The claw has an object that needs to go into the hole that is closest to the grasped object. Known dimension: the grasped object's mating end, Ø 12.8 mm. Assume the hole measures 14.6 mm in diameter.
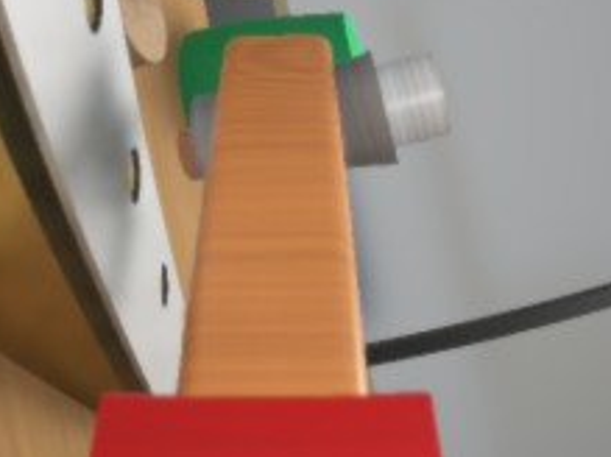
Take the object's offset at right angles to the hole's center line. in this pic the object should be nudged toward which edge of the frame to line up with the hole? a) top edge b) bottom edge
b

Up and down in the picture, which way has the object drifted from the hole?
Up

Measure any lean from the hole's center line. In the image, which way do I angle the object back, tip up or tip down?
Tip up

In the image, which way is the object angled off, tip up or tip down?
Tip down

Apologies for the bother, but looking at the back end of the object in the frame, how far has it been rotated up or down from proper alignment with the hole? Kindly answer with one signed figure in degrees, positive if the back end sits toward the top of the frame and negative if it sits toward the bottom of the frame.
+12.3°

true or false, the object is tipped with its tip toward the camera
false
